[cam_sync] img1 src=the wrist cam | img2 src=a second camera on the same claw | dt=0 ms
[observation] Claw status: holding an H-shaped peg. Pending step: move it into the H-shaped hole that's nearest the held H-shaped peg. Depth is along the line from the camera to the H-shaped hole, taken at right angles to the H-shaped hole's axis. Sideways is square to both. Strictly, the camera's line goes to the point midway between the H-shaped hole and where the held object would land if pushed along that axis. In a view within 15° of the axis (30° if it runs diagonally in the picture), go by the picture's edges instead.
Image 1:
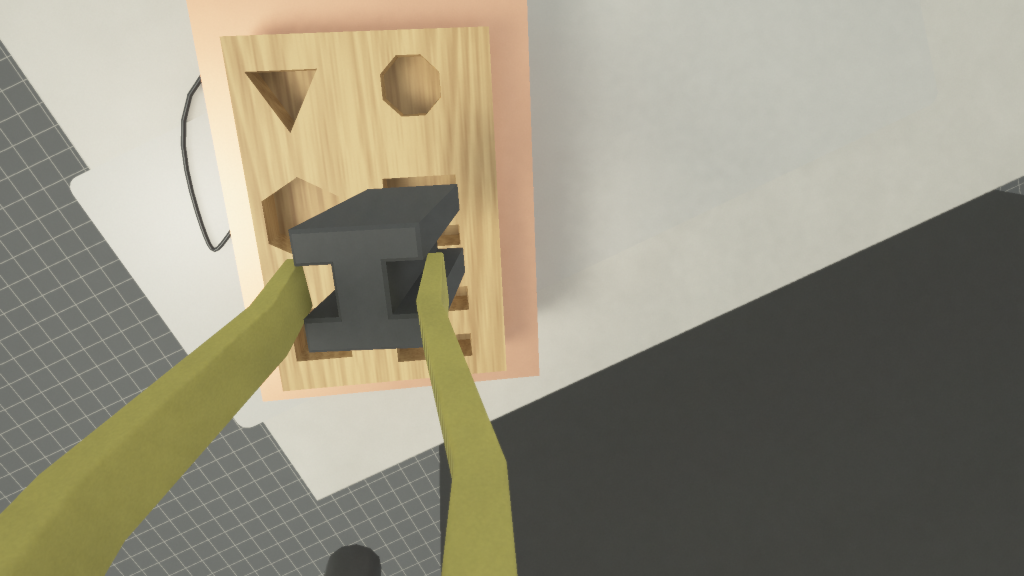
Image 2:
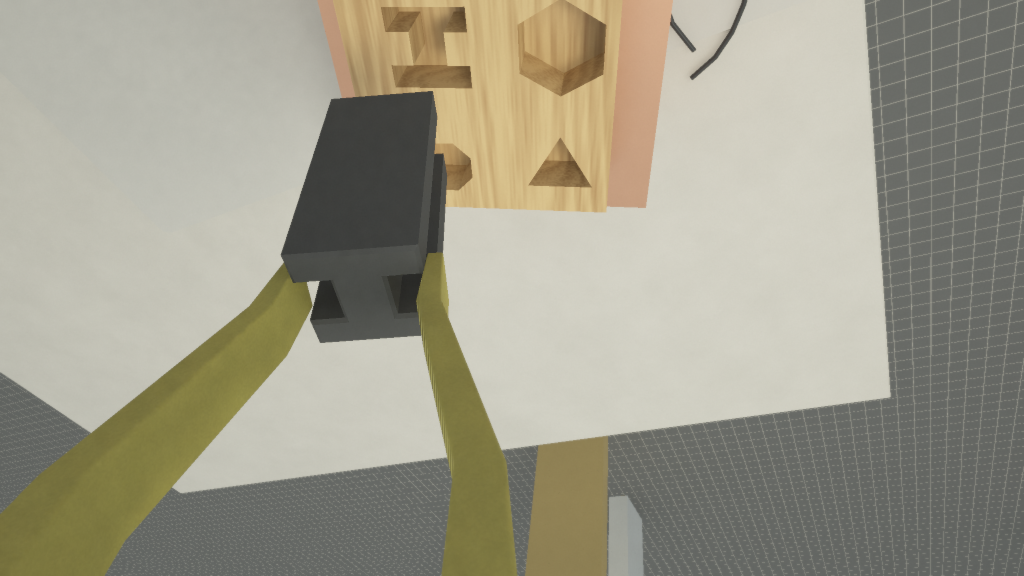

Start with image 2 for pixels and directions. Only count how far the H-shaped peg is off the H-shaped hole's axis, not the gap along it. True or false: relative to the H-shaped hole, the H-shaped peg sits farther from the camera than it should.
True
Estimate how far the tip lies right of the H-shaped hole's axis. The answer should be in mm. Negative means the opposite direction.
3
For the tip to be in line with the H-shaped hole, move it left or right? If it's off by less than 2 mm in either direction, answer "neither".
Left
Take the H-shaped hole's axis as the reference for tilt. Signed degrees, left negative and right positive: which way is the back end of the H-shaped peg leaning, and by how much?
+9°
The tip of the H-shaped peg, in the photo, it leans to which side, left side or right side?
left
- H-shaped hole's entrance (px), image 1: [422, 212]
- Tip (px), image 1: [417, 230]
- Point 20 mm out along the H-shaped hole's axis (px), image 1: [421, 219]
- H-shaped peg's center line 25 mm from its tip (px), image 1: [406, 242]
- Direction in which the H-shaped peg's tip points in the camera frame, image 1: [0.04, -0.29, 0.96]
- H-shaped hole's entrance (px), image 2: [428, 49]
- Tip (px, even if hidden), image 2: [392, 137]
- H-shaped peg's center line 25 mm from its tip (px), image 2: [386, 173]
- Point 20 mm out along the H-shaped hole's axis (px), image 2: [419, 67]
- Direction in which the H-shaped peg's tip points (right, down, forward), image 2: [-0.04, -0.71, 0.70]
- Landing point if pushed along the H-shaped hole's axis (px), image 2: [430, 61]
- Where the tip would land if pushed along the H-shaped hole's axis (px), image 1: [420, 201]
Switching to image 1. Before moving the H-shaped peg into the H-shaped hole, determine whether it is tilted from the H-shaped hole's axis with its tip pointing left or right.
Right
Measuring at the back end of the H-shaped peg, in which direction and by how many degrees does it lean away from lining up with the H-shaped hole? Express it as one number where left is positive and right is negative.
+9°
